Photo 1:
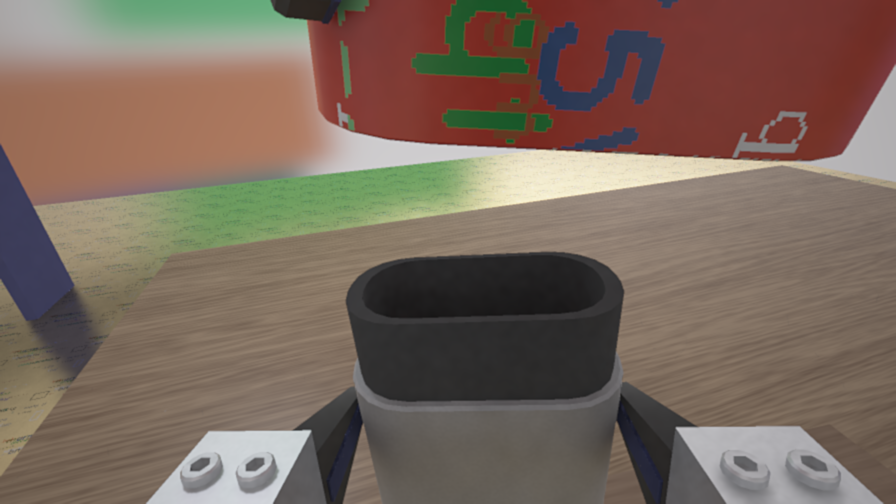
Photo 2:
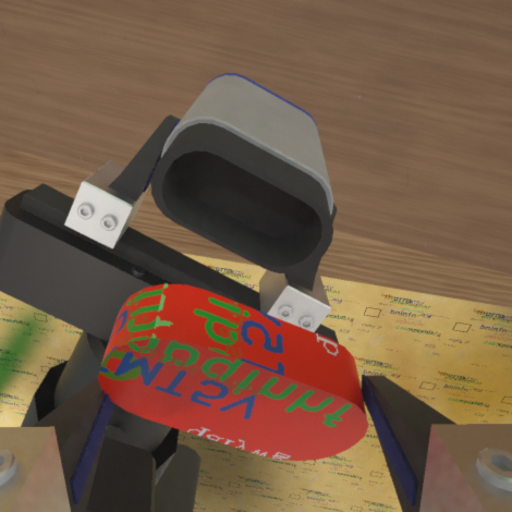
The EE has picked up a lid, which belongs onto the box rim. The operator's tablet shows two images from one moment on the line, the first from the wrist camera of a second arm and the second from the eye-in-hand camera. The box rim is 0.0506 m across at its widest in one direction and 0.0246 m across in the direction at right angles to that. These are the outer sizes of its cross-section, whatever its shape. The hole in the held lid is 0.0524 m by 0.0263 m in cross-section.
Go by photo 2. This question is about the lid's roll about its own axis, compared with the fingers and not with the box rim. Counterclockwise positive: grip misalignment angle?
-28°
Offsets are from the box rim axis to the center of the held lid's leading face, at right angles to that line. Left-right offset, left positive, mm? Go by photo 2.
-4.0 mm
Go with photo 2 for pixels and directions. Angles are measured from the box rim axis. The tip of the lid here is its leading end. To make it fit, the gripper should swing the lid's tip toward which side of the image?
Right
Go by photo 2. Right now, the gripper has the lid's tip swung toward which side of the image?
Left
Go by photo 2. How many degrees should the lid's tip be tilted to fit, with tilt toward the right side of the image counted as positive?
4°
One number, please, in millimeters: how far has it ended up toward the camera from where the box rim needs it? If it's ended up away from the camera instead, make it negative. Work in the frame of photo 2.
-18.6 mm
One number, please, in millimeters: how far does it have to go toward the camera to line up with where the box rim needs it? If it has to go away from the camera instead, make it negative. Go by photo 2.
+18.6 mm
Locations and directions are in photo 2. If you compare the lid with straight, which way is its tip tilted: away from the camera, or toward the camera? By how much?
Toward the camera, 8 degrees
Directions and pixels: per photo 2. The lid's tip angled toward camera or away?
toward
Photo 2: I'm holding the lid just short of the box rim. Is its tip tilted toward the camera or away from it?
Toward the camera.
